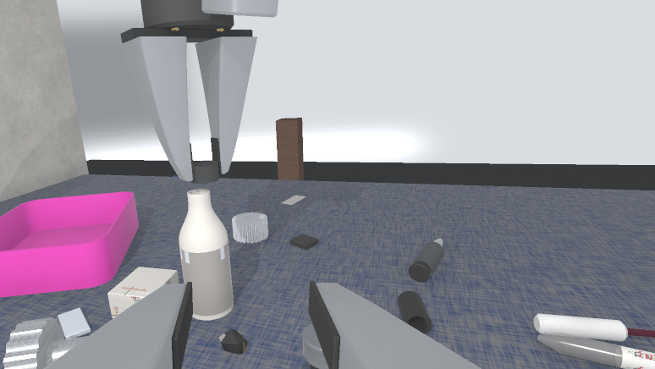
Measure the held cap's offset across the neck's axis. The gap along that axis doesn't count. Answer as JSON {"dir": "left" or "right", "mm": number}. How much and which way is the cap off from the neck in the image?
{"dir": "right", "mm": 5.9}
